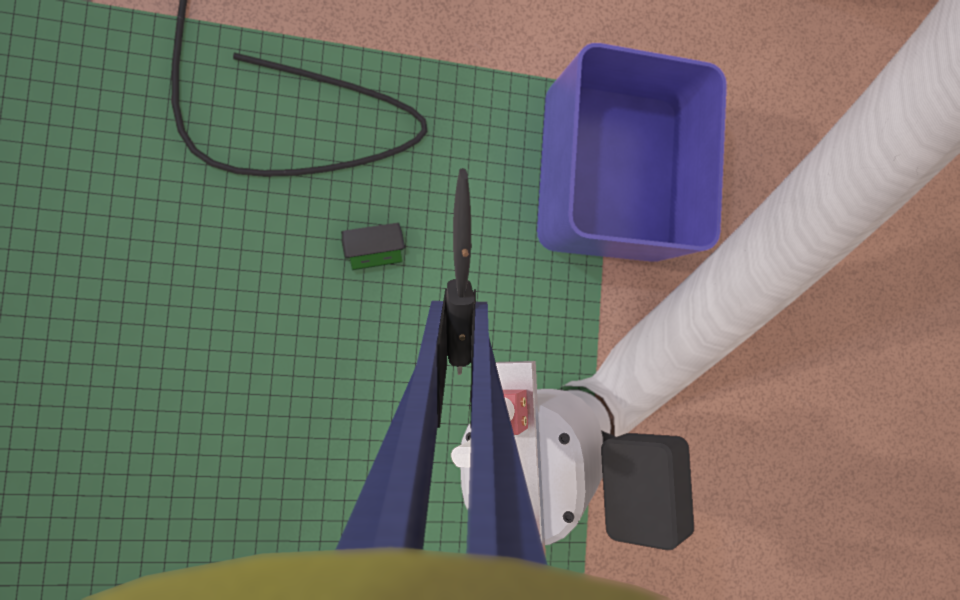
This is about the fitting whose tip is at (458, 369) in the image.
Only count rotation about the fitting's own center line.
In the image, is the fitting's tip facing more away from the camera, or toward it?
away
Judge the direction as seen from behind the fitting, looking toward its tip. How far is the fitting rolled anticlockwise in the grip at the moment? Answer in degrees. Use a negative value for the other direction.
10
